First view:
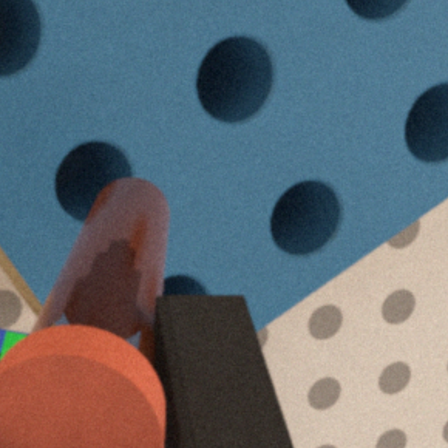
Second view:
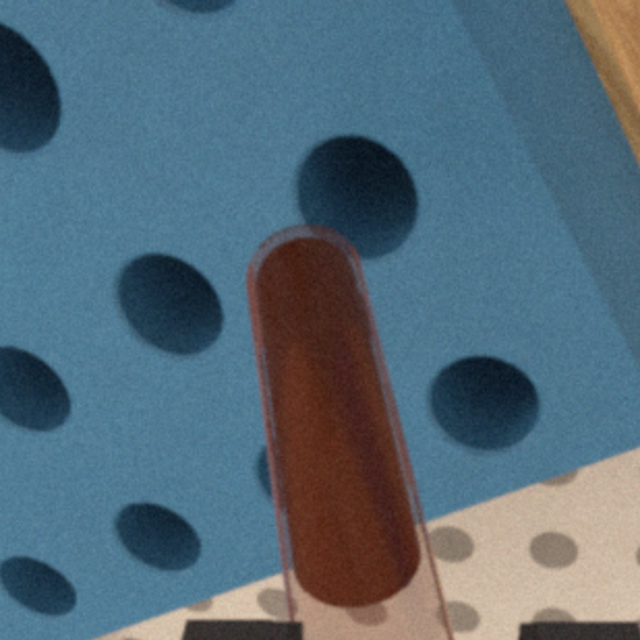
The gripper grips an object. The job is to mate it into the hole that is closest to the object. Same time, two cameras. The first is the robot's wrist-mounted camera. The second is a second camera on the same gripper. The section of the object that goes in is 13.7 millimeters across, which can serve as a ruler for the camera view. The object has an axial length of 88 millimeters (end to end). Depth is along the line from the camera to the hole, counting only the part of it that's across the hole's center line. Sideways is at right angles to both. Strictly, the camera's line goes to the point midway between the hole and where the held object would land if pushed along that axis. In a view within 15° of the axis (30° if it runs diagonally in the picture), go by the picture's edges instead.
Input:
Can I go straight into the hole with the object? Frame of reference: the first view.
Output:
No. Swing the object's tail end 21° to the right, pivoting on its tip. Move the object 1.9 mm toward the top of the picture. Then push it straight in.
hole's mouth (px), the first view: (94, 183)
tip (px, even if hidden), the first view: (131, 215)
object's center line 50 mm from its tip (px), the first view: (105, 302)
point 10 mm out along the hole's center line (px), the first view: (108, 192)
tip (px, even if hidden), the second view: (304, 277)
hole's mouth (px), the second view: (355, 202)
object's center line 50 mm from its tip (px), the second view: (359, 571)
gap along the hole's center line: 21.6 mm
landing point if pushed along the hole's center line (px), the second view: (349, 187)
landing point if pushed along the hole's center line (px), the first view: (97, 192)
